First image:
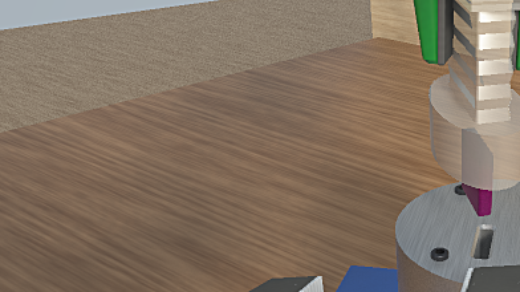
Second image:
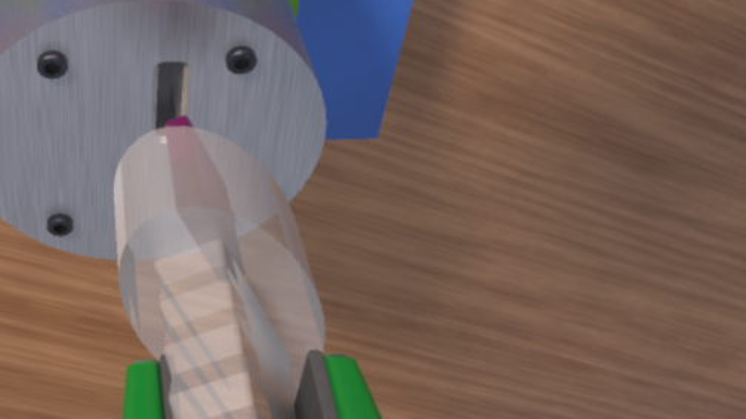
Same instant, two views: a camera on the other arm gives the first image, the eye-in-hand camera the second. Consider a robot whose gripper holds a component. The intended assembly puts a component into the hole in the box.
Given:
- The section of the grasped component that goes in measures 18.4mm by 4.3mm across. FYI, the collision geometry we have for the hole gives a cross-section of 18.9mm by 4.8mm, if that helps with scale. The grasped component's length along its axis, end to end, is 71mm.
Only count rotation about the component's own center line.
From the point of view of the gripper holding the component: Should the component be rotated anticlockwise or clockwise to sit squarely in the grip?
clockwise
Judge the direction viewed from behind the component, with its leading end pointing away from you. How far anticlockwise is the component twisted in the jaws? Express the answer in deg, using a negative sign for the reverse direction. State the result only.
+25
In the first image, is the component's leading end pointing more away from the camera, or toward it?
away
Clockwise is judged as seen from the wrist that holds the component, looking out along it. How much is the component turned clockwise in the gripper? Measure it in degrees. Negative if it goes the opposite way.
-25
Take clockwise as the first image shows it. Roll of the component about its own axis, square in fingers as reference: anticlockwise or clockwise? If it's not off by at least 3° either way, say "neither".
anticlockwise
